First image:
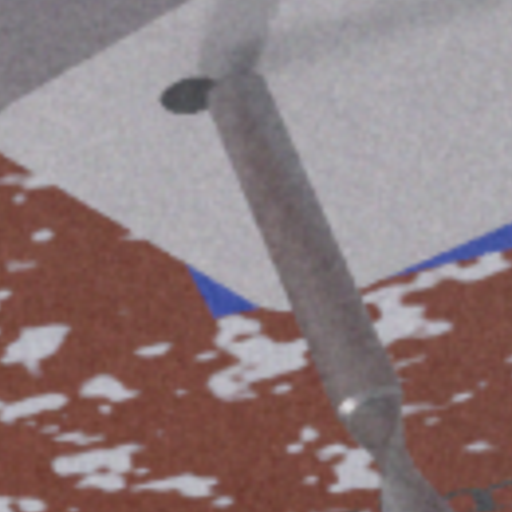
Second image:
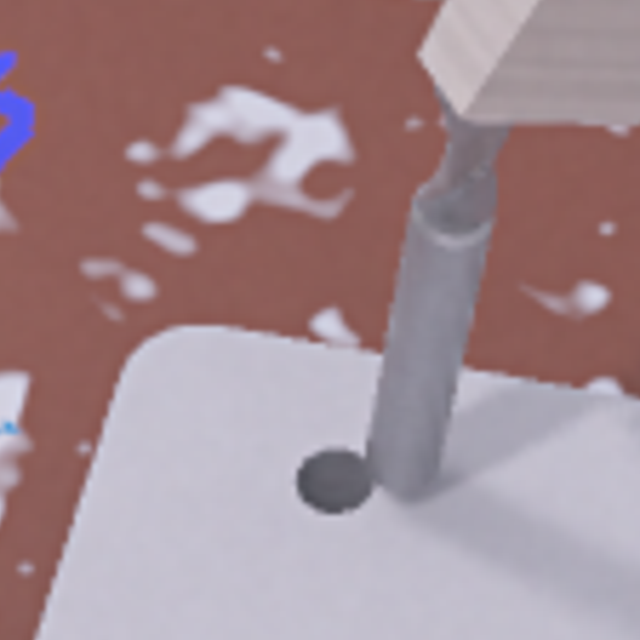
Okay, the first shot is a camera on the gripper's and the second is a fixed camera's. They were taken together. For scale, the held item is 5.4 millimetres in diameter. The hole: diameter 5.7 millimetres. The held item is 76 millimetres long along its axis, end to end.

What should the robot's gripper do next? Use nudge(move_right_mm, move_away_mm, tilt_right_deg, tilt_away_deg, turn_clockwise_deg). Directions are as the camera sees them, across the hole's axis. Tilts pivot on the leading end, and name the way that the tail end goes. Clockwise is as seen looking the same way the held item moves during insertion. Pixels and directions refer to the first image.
nudge(-3.7, 3.1, -10, 1, 0)
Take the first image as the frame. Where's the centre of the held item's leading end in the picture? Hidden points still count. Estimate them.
(233, 88)
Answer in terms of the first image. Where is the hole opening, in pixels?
(191, 96)
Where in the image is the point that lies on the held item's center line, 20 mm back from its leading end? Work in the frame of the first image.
(310, 267)
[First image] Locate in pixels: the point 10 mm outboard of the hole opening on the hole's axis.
(207, 186)
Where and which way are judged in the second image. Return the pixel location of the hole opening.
(335, 480)
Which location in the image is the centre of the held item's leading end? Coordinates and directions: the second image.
(401, 463)
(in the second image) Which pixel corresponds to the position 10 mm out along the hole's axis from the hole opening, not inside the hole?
(327, 399)
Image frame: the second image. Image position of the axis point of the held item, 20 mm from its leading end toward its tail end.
(430, 320)
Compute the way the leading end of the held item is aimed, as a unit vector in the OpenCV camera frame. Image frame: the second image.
[-0.15, 0.40, 0.90]
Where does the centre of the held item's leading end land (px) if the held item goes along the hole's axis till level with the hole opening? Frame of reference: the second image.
(402, 481)
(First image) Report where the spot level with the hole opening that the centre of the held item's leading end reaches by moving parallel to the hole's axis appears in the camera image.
(229, 67)
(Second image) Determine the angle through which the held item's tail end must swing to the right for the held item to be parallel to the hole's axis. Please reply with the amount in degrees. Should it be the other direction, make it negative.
-7.4
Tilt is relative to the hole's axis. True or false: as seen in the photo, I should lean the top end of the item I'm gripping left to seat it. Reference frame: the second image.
True
